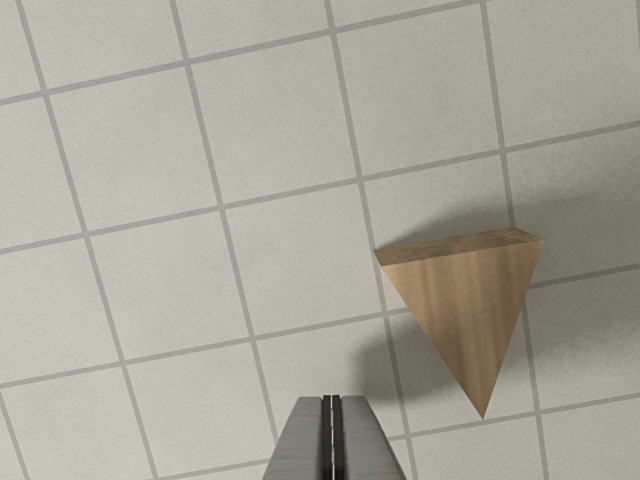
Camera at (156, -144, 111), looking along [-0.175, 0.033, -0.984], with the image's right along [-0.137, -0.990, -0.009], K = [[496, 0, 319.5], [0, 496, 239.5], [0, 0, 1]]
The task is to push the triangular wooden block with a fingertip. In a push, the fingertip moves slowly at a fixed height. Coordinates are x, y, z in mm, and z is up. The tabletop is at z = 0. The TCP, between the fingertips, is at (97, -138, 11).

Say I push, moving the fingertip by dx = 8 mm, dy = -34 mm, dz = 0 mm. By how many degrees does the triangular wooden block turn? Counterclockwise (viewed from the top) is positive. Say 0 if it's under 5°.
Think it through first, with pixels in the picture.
The push goes from (332, 423) to (482, 369).
In the picture, it goes mostly right.
The center of mass is at (458, 299). Projected to the push's height, it's at (461, 302).
The push's line passes below the center of mass.
Pushing right, below the center of mass, turns it counterclockwise.
Answer: 41

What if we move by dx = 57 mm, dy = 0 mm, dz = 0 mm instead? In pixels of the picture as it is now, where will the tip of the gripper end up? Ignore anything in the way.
(294, 164)
